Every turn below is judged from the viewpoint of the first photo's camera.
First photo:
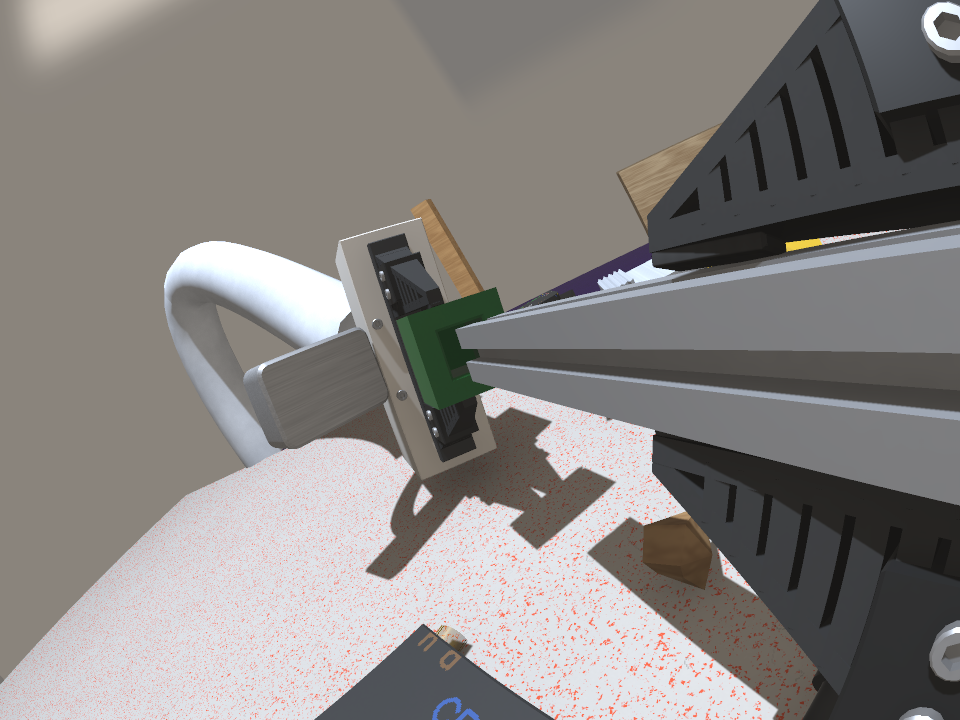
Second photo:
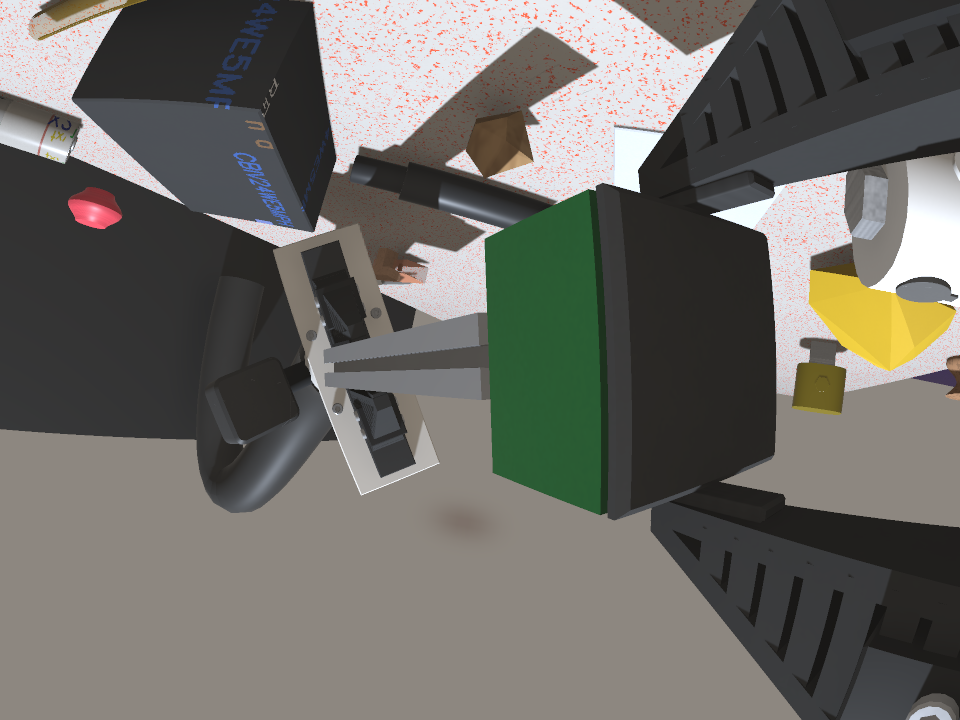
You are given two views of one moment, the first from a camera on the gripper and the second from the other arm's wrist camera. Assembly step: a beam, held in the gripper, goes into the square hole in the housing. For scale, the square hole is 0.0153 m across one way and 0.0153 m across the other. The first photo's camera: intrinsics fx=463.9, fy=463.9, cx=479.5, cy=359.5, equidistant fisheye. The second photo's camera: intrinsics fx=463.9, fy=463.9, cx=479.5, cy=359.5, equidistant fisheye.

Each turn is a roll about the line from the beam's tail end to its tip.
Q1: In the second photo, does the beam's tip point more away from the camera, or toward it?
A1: toward
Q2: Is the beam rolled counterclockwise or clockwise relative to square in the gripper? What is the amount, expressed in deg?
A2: counterclockwise, 17.8°
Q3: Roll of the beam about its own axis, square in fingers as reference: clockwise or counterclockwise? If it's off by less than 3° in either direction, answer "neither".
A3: counterclockwise
